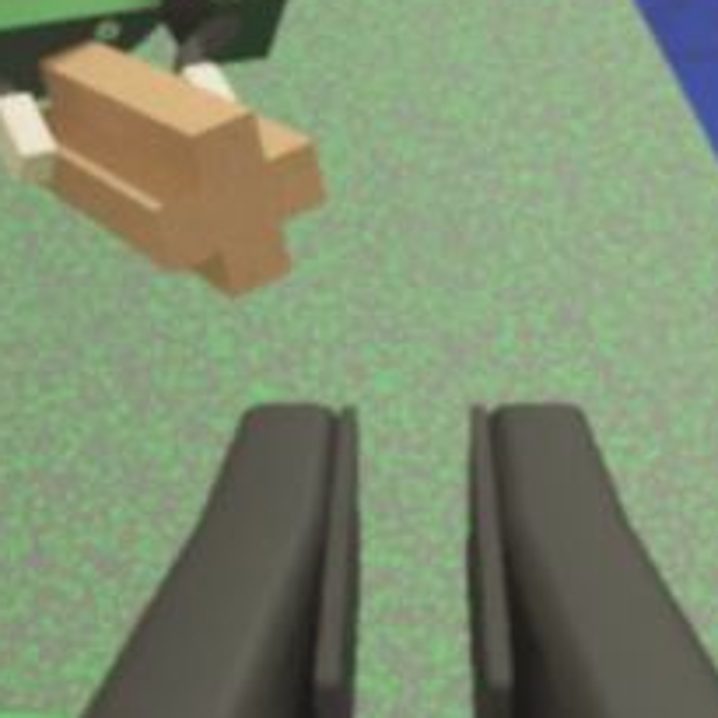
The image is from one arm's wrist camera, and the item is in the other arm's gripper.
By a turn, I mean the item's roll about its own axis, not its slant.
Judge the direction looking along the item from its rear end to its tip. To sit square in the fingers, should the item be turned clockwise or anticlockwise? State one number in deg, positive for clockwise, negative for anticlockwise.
-13

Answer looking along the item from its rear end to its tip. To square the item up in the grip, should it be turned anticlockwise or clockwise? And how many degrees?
Anticlockwise, 13°

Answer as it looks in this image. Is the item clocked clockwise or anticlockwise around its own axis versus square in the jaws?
Anticlockwise

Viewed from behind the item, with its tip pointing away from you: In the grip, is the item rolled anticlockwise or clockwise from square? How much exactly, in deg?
Clockwise, 13°
